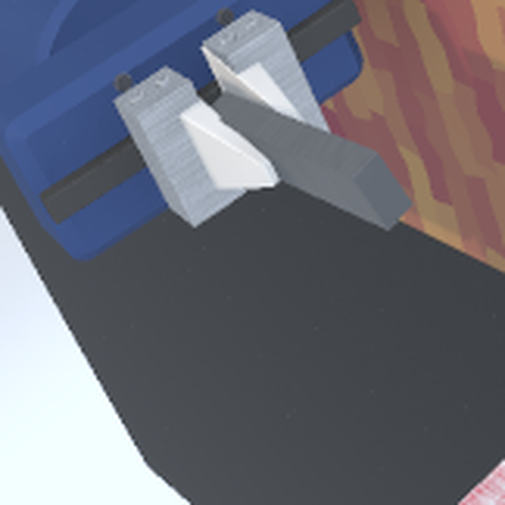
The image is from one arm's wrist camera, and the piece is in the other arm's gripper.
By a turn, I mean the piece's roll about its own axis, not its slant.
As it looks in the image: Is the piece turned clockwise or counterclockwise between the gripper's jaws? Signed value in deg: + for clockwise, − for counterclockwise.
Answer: -10

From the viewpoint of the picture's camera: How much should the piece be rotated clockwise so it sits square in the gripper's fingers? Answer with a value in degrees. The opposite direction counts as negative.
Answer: 10

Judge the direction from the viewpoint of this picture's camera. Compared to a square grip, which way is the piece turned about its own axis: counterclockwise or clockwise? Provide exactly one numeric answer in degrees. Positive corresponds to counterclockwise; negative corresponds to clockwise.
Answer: 10

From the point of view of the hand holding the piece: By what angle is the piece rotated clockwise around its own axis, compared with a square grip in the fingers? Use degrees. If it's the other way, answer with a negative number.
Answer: 10
